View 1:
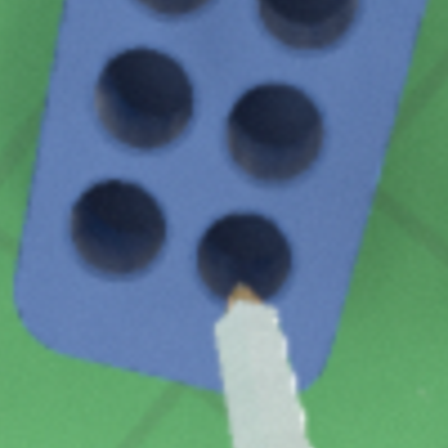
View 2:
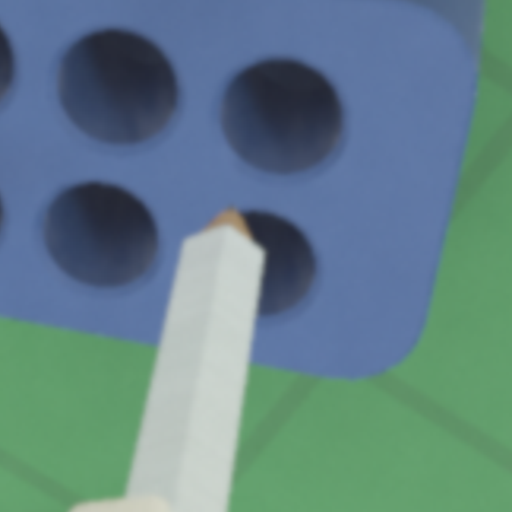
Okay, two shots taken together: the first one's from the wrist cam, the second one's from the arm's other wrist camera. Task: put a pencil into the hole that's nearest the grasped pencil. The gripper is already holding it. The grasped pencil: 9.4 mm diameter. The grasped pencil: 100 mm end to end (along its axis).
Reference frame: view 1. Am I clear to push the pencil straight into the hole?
No. Swing the pencil's back end 6 degrees to the left and 4 degrees nearer to the camera, pivoting on its leading end. Move the pencil 2.8 mm further from the camera. Then slide it straight in.
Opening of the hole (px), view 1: [243, 260]
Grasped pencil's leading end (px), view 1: [239, 286]
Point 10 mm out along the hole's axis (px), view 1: [241, 280]
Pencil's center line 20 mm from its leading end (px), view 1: [251, 343]
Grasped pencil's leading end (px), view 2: [231, 209]
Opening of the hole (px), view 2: [280, 121]
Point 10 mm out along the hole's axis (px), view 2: [270, 159]
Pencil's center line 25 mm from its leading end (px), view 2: [214, 300]
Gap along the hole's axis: 22.3 mm
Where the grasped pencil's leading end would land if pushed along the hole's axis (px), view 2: [256, 121]
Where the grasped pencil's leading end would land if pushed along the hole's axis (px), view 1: [244, 242]
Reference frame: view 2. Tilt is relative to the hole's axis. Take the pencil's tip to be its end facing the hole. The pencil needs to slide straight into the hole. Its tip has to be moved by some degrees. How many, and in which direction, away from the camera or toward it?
7 degrees, toward the camera.
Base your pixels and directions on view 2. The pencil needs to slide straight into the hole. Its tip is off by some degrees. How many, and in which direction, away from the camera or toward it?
7 degrees, away from the camera.
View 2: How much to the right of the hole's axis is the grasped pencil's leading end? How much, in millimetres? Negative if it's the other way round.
-2.7
